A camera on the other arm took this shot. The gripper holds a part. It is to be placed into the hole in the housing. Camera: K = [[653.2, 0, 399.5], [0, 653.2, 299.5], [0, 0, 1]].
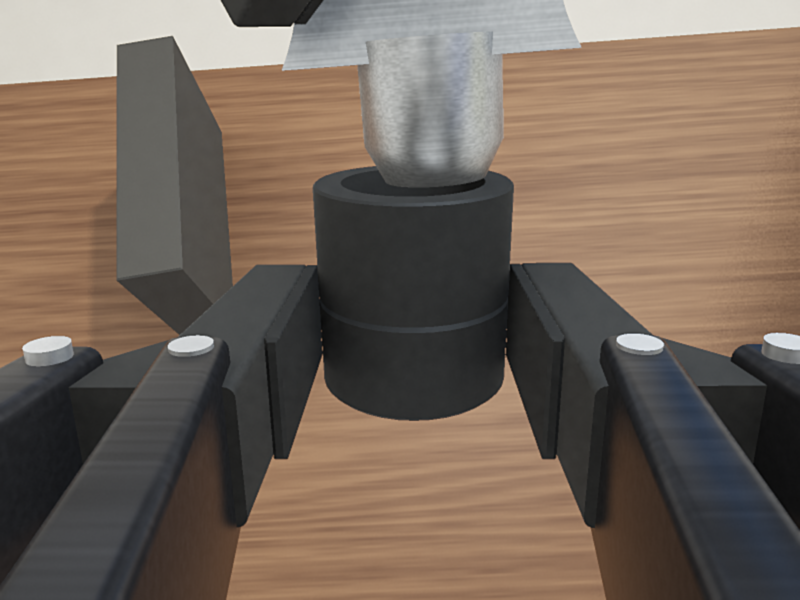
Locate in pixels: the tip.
[435, 177]
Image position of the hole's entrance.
[412, 180]
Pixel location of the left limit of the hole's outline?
[341, 181]
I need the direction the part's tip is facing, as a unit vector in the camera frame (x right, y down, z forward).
[0.07, 0.94, 0.34]
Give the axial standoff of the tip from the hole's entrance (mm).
1
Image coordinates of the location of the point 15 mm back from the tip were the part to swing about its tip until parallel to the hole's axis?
[436, 79]
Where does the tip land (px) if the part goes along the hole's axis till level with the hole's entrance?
[435, 182]
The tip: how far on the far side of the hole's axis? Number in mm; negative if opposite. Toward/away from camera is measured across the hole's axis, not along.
-1
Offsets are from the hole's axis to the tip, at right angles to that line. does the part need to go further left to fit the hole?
yes
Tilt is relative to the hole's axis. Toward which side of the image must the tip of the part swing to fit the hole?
Left
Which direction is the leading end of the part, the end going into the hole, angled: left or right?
right
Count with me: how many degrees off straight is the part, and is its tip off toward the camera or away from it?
2 degrees, toward the camera.
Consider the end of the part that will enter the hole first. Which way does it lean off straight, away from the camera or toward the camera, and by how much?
Toward the camera, 2°
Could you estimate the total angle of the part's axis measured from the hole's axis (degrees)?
4
